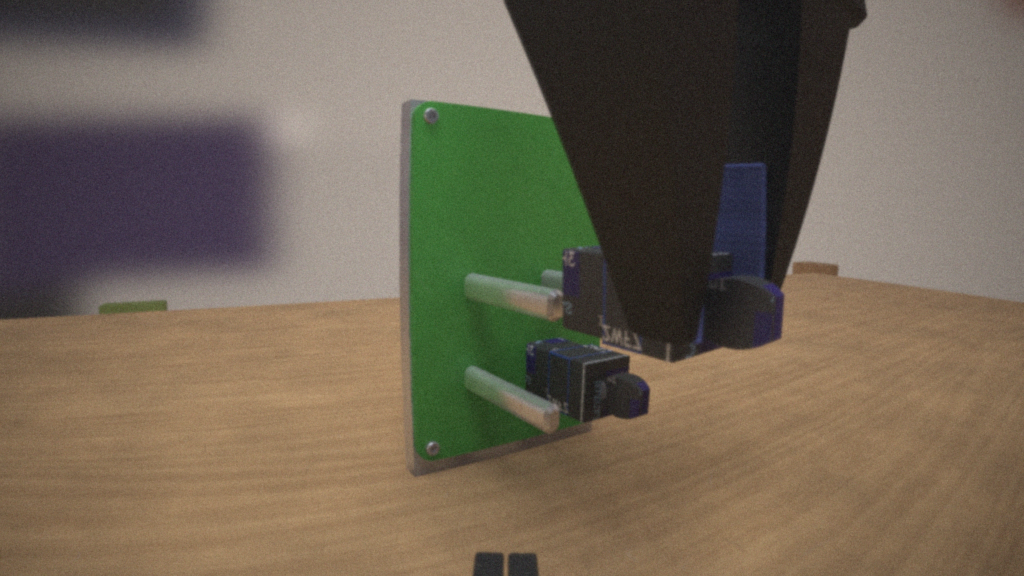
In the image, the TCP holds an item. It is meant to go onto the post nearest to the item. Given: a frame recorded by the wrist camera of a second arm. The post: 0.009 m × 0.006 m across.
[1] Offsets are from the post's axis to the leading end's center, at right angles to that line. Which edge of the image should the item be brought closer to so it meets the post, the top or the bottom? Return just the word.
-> bottom
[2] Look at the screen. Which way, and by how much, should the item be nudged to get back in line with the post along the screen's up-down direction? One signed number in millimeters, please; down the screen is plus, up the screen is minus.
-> +6.9 mm
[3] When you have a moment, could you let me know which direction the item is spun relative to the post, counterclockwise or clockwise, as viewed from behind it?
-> Counterclockwise
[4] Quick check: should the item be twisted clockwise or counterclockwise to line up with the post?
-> clockwise
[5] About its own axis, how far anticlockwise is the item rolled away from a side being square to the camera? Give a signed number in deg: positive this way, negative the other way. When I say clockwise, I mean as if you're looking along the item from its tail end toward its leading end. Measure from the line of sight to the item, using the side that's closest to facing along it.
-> 12
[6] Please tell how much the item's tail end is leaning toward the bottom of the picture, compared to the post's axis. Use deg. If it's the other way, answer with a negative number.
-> 0
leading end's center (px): (587, 285)
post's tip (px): (558, 306)
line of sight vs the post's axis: 39 degrees
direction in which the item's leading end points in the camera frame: [-0.56, -0.11, 0.82]
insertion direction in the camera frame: [-0.55, -0.12, 0.83]
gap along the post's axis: 10.9 mm
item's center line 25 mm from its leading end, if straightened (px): (660, 298)
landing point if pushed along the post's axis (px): (561, 281)
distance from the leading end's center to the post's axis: 6.9 mm
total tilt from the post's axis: 0 degrees
